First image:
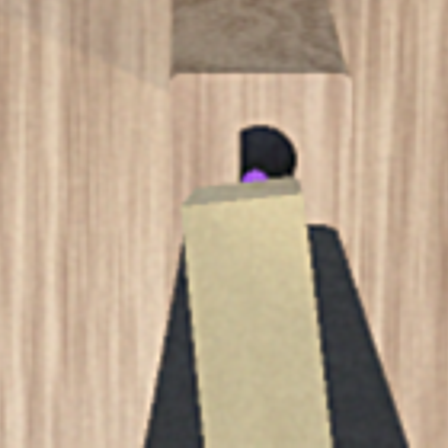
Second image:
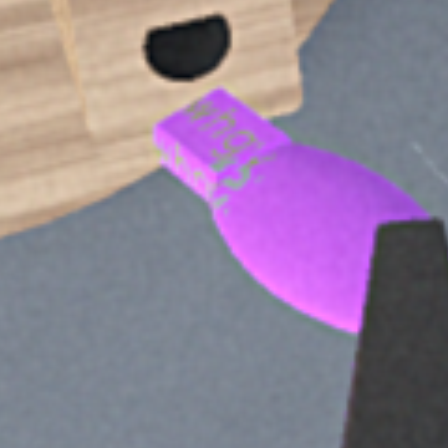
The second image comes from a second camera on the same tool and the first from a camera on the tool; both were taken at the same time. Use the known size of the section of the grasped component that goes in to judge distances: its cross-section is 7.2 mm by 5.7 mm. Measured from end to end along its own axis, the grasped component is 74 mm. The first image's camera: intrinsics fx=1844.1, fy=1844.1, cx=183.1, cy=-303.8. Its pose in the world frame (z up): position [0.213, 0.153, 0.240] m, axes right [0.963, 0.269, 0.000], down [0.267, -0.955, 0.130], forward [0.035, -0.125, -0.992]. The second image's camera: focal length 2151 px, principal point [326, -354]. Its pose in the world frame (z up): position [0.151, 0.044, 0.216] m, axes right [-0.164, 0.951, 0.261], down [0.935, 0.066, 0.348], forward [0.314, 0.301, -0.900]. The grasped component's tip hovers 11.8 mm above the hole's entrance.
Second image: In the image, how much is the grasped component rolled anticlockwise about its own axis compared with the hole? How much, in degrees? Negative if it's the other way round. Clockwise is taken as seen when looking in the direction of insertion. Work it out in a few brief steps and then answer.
Across its leading end, its midline runs from [154, 149] to [231, 103]
Matched to the hole, that would run from [152, 144] to [232, 107]
So it's rolled about 6° anticlockwise
=> 6
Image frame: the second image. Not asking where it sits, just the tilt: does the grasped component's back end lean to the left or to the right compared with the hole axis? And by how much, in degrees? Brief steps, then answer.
Leading end at [193, 126]
20 mm back along its center line: [340, 241]
If it were straight, that would be at [253, 286]
The difference has a component of 97.7 px to the right
At about 14.6 px/mm, that's 97.7 / 14.6 = 6.7 mm
Its back end leans asin(6.7 / 20) = 20° that way, so its leading end points to the left
=> right, 20°
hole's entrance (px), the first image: [259, 160]
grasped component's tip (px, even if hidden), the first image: [262, 230]
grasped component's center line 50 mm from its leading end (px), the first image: [259, 287]
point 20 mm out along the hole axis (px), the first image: [269, 247]
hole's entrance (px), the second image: [187, 43]
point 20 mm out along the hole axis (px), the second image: [242, 182]
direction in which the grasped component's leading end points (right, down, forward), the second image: [-0.56, -0.22, 0.80]
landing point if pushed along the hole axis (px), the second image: [163, 46]
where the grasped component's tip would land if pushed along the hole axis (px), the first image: [257, 180]
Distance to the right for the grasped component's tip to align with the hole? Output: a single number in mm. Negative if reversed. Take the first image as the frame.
0.4
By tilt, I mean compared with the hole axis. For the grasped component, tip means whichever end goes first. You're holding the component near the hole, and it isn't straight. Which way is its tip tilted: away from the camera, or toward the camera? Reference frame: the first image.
away
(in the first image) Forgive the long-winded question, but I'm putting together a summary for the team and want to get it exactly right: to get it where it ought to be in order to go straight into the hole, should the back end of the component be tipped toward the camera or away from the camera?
Away
